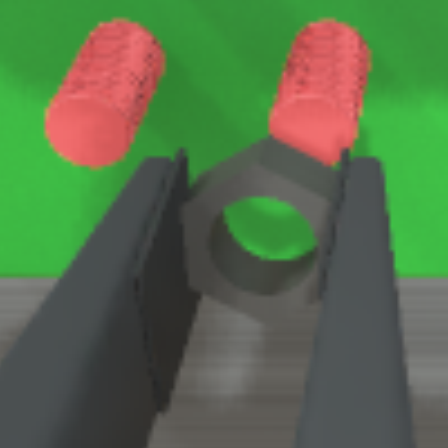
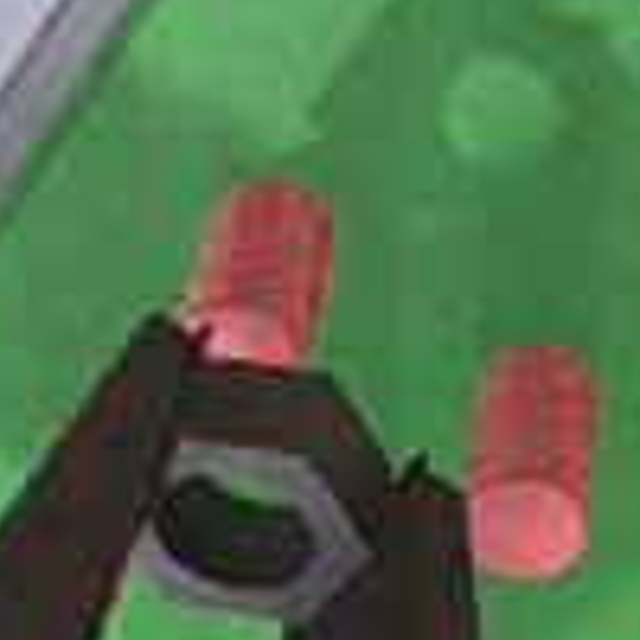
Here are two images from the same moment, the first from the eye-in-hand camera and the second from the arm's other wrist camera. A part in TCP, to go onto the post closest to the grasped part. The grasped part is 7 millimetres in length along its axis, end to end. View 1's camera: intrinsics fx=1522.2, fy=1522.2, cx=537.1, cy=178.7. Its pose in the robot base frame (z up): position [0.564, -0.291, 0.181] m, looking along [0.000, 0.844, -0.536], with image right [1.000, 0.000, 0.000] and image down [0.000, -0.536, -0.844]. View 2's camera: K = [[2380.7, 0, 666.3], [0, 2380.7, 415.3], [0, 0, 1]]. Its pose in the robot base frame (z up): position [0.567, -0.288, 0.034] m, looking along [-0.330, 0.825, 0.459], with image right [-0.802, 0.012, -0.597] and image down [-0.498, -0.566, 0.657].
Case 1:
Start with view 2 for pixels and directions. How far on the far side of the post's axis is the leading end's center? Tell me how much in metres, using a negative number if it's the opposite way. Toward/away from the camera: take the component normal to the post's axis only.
-0.0017
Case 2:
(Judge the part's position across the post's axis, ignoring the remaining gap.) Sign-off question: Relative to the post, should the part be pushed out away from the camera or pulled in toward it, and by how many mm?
Out away from the camera, 1.7 mm
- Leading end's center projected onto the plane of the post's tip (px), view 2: [289, 350]
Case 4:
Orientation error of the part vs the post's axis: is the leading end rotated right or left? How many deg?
Right, 2.8 degrees
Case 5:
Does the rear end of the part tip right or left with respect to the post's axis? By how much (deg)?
Left, 2.8 degrees
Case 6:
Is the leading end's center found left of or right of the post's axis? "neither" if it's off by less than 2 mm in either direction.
Right
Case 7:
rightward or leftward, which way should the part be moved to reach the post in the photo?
leftward
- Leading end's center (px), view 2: [264, 445]
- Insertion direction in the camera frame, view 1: [0.00, -0.54, 0.84]
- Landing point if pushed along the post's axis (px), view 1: [291, 155]
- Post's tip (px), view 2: [236, 360]
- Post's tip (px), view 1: [311, 132]
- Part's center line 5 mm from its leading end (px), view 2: [242, 509]
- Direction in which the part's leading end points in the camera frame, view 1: [0.01, -0.38, 0.92]
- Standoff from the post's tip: 0.0095 m
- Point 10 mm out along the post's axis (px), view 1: [297, 192]
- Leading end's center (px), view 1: [276, 213]
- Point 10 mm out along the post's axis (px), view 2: [207, 460]
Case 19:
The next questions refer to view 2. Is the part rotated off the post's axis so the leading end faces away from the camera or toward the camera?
Toward
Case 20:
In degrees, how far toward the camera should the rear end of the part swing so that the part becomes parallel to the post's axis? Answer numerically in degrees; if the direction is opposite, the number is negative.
9.5
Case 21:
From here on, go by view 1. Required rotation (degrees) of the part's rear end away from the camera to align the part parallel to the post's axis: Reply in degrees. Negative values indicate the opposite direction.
9.3
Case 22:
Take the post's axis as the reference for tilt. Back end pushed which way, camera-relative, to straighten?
Away from the camera.
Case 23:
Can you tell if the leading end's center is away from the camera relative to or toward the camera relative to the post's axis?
Away
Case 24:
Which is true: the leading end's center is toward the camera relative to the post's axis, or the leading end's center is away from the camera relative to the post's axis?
Away
